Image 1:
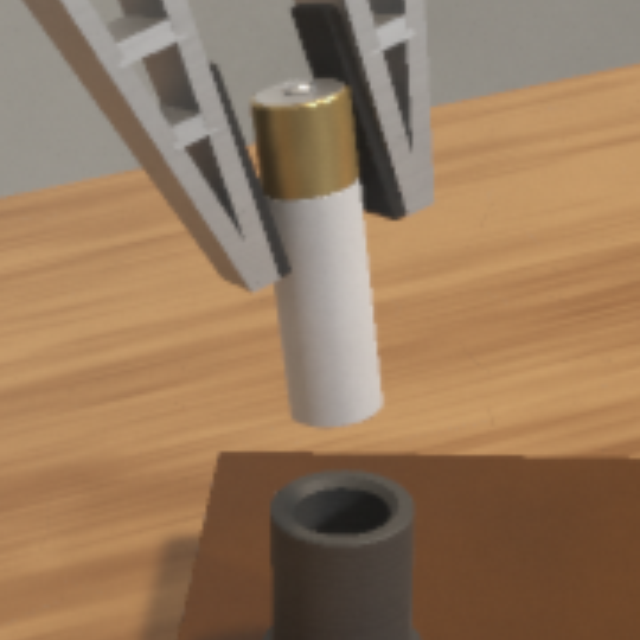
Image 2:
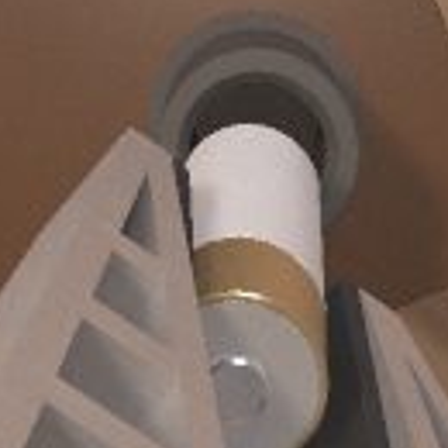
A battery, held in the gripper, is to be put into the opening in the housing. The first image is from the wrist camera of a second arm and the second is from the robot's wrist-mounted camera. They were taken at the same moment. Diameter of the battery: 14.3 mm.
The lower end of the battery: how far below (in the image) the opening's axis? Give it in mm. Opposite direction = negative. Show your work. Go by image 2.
Leading end at (249, 191), opening at (258, 153)
Gap along the axis ≈ 16.4 mm
Pushed straight in, it lands at (248, 167)
Its miss has a component of 14.0 px down in the image
Scale that way ≈ 9.14 px/mm
Offset = 14.0 / 9.14 = 1.5 mm
Answer: 1.5
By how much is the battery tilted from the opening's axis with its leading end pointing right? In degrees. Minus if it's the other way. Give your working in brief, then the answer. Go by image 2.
Leading end at (249, 191)
50 mm back along its center line: (236, 384)
If it were straight, that would be at (253, 299)
The difference has a component of 17.9 px left
At about 12.95 px/mm, that's 17.9 / 12.95 = 1.4 mm
Its rear end leans asin(1.4 / 50) = 2° that way, so its leading end points right
Answer: 2
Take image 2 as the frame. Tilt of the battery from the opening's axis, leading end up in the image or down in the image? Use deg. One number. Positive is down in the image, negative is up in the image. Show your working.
Leading end at (249, 191)
50 mm back along its center line: (236, 384)
If it were straight, that would be at (253, 299)
The difference has a component of 86.5 px down in the image
At about 13.26 px/mm, that's 86.5 / 13.26 = 6.5 mm
Its rear end leans asin(6.5 / 50) = 7° that way, so its leading end points up in the image
Answer: -7
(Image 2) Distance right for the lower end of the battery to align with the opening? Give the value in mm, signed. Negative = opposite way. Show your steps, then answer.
Leading end at (249, 191), opening at (258, 153)
Gap along the axis ≈ 16.4 mm
Pushed straight in, it lands at (248, 167)
Its miss has a component of 9.7 px left
Scale that way ≈ 9.0 px/mm
Offset = 9.7 / 9.0 = 1.1 mm
Answer: 1.1
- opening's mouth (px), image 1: (341, 505)
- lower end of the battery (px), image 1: (336, 410)
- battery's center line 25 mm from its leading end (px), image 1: (318, 257)
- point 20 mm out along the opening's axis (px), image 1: (342, 394)
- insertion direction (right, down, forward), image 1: [0.09, 0.82, 0.56]
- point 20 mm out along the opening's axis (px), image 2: (260, 182)
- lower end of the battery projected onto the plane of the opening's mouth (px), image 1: (336, 500)
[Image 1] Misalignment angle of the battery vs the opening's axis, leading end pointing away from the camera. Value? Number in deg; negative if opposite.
-5
